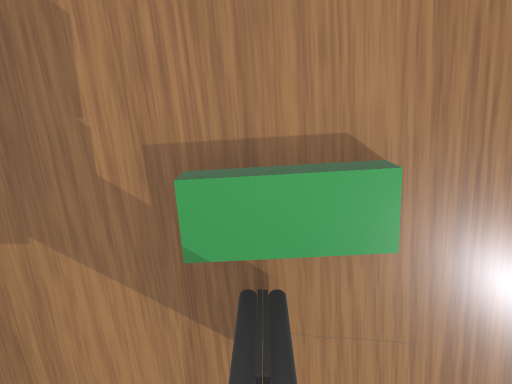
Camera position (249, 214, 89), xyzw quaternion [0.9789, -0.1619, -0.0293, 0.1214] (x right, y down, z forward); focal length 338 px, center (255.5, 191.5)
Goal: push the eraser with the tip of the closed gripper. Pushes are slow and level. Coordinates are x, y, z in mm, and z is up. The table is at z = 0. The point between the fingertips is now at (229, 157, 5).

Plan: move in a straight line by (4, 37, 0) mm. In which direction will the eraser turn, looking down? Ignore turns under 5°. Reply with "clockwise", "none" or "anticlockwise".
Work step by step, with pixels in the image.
The push goes from (262, 325) to (232, 203).
In the image, it goes mostly up.
The center of mass is at (286, 210).
The push's line passes left of the center of mass.
Pushing up, left of the center of mass, turns it clockwise.
Answer: clockwise

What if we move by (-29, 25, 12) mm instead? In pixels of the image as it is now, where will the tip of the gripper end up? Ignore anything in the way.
(117, 302)
